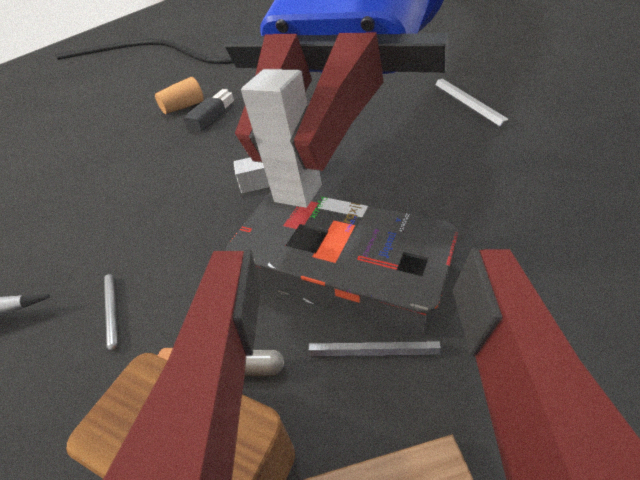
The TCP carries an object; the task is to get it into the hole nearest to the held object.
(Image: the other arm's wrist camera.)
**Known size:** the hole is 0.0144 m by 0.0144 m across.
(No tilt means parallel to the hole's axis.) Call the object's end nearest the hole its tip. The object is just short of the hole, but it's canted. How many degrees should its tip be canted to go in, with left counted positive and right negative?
+2°
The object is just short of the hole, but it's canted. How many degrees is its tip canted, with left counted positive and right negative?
-2°
